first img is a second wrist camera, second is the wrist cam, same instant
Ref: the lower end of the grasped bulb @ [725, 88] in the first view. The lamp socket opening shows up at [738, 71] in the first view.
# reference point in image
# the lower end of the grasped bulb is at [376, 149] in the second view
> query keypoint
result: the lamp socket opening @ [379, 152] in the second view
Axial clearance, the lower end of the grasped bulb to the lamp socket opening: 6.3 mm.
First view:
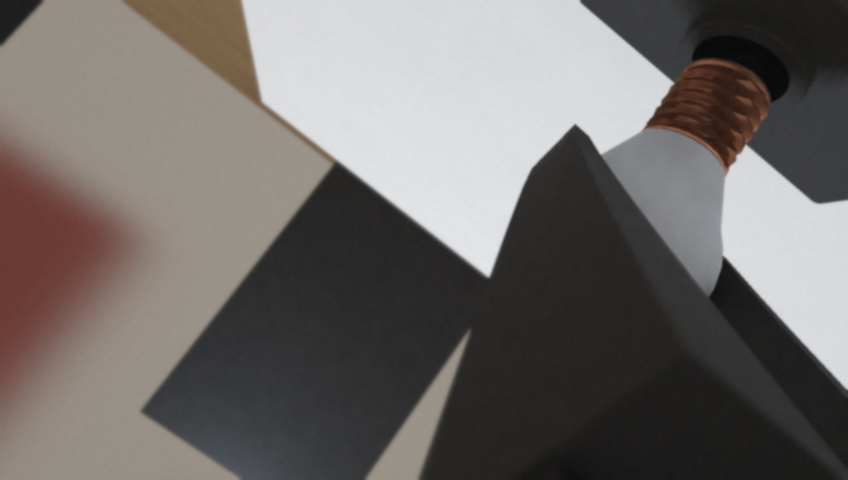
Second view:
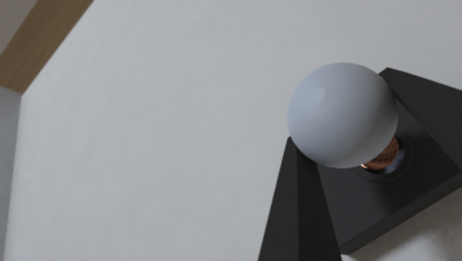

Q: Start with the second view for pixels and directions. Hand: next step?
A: It's lined up and straight, so push it straight in.
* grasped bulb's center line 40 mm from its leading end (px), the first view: [651, 200]
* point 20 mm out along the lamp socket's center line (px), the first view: [702, 125]
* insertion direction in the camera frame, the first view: [0.58, -0.80, 0.16]
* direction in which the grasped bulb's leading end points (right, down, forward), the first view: [0.59, -0.79, 0.16]
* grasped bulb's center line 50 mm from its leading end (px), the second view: [344, 120]
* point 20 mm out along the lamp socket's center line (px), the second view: [368, 143]
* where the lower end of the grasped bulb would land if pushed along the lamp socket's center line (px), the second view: [379, 152]
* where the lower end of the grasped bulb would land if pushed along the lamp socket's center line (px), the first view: [737, 71]

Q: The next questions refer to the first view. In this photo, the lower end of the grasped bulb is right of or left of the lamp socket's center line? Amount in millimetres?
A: left, 0.2 mm
